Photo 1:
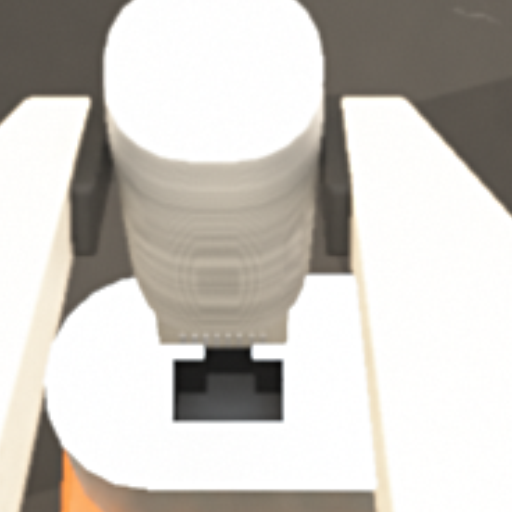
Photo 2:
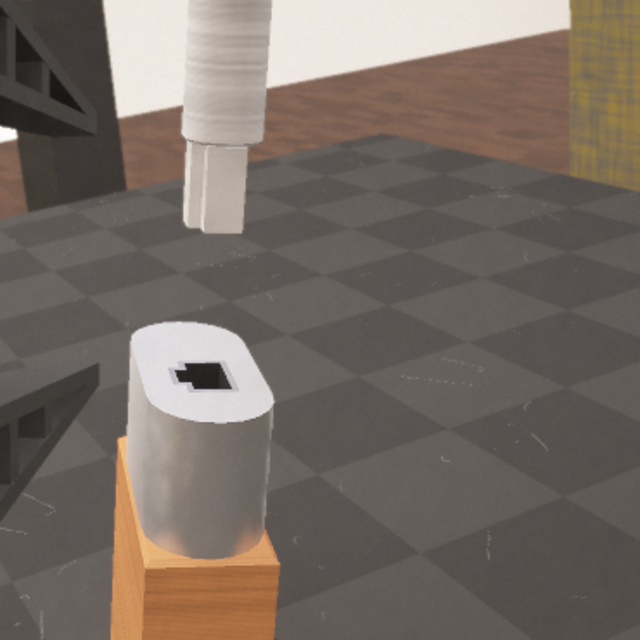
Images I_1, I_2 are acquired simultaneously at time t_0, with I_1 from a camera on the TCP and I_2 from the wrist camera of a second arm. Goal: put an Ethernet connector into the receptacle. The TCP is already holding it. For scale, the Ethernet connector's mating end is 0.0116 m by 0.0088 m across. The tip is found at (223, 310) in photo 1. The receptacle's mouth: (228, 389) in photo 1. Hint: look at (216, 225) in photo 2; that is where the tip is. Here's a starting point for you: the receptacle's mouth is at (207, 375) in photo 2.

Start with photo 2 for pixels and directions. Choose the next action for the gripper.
It's lined up and straight, so slide it straight in.
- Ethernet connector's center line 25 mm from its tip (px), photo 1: (219, 218)
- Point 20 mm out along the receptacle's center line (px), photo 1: (224, 335)
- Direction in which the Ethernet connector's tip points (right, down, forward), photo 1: [-0.01, 0.44, 0.90]
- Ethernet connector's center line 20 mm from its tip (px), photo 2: (223, 110)
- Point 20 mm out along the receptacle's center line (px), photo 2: (213, 270)
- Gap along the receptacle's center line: 28.2 mm
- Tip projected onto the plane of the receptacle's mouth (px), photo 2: (207, 375)
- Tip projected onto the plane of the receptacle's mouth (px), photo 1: (228, 389)

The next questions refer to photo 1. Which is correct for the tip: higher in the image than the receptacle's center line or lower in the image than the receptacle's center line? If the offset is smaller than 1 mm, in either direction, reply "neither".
neither
